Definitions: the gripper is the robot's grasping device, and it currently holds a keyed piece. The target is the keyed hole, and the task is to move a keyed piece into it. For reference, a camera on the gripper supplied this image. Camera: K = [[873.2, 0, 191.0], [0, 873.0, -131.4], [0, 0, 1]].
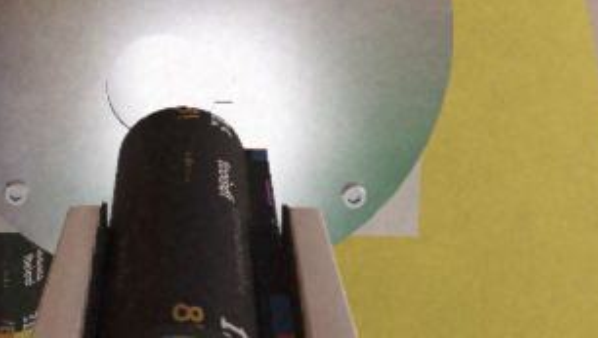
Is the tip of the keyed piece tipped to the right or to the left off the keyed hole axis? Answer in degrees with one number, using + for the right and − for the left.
-1

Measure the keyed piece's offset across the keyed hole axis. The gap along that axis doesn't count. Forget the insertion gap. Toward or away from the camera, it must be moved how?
Toward the camera

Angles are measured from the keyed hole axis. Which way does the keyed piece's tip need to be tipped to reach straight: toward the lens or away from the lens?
Away from the lens, by 9°.

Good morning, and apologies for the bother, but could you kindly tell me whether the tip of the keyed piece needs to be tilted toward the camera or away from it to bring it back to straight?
Away
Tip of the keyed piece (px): (181, 159)
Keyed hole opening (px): (161, 88)
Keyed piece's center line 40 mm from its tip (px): (180, 310)
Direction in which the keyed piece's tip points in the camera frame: [0.00, -0.28, 0.96]
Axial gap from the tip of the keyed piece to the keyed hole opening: 34.0 mm
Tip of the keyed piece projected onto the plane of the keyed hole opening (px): (184, 94)
